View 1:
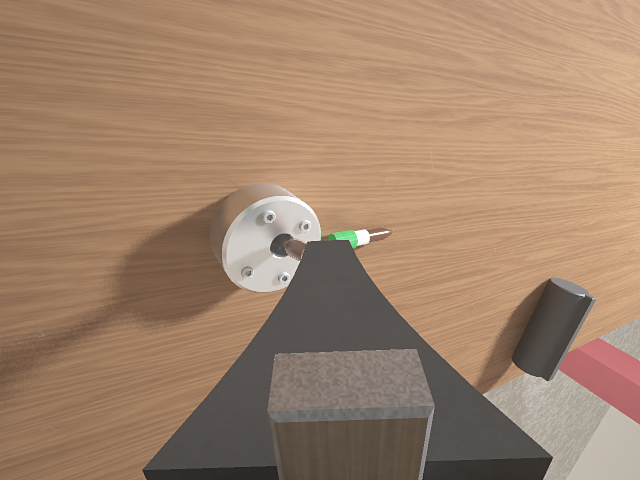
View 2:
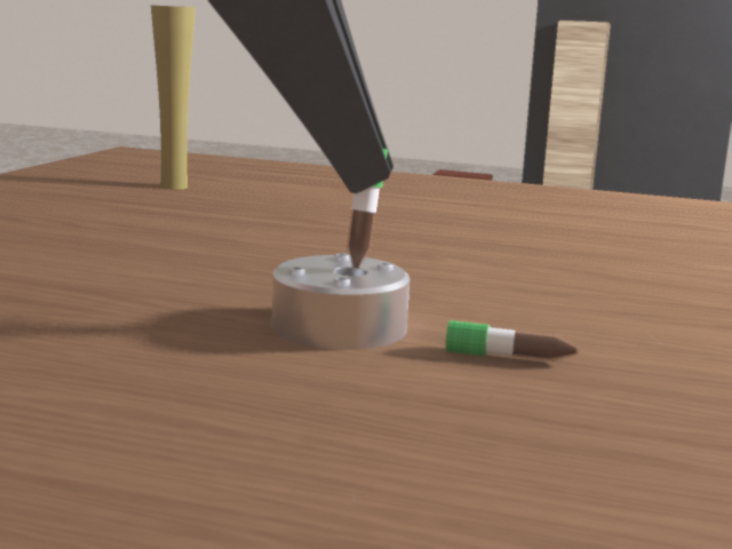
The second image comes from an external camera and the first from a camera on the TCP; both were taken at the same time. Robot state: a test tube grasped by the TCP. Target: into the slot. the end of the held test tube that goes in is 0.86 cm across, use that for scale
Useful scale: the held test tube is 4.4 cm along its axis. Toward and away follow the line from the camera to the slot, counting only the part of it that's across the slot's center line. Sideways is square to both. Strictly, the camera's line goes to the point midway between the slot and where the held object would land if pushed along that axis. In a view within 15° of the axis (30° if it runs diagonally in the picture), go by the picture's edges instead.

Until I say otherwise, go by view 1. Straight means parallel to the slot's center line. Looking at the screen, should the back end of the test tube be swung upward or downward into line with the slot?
downward
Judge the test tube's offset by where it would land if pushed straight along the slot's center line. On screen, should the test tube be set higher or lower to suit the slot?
lower
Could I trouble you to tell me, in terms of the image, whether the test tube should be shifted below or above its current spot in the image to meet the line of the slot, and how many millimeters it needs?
Below, 1.7 mm
